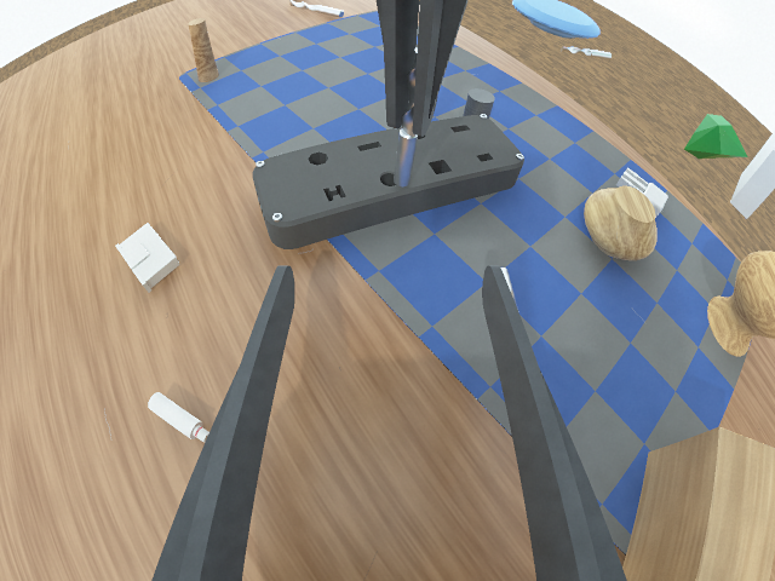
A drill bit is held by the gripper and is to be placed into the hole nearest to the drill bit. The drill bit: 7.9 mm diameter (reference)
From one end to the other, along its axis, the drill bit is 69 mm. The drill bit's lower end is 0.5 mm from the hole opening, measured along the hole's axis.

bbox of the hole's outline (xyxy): [380, 172, 399, 185]
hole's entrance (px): [389, 178]
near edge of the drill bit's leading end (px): [401, 186]
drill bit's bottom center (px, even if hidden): [401, 181]
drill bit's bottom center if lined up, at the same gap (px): [389, 177]
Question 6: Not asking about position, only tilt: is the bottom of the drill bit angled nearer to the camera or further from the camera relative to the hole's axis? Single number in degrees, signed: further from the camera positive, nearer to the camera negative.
2
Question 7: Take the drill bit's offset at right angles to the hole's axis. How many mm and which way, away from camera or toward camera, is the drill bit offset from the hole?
1.8 mm toward the camera.
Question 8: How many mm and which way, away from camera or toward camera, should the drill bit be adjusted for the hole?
1.8 mm away from the camera.
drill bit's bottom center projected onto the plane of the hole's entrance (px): [401, 182]
